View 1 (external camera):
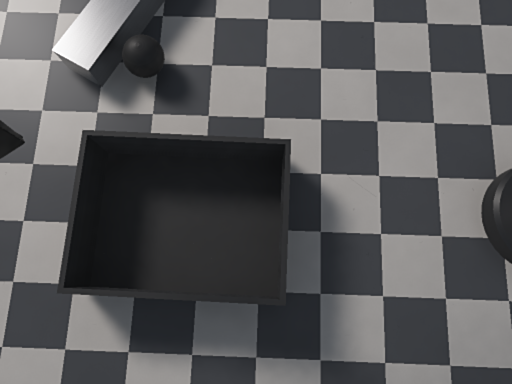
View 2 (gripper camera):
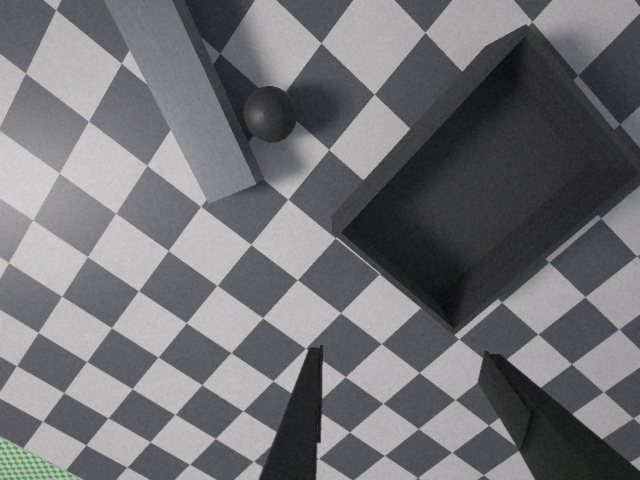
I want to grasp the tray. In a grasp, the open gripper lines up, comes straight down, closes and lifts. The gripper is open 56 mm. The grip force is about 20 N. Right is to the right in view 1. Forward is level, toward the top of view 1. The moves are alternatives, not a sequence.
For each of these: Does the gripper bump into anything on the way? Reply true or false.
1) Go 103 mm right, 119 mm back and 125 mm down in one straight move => true
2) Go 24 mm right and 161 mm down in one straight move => true
